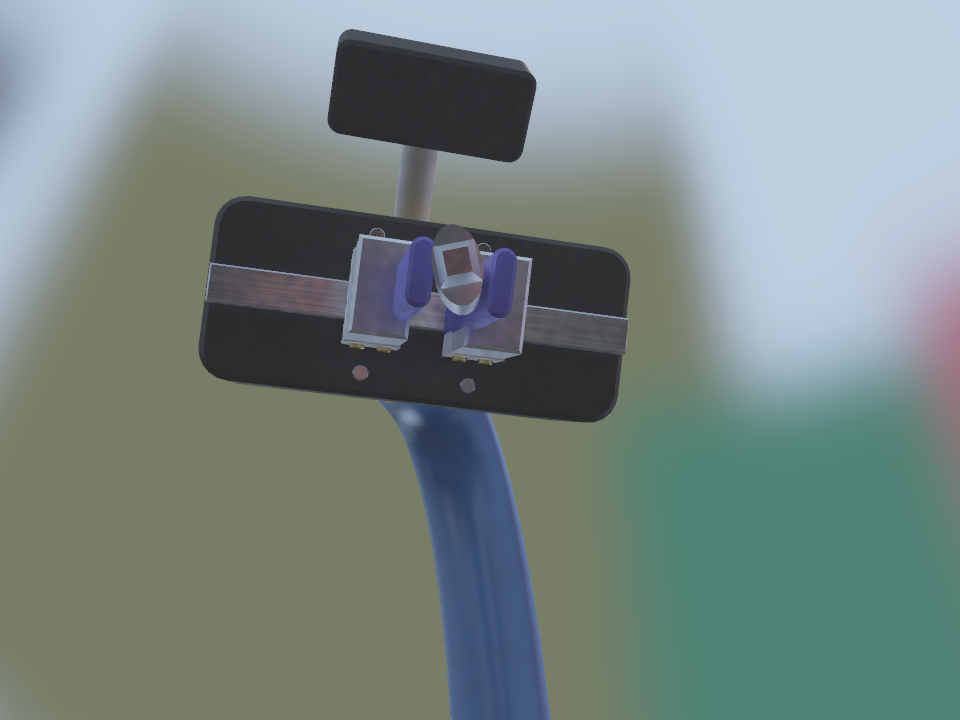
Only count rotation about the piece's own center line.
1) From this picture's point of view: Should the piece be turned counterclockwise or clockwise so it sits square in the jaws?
Clockwise
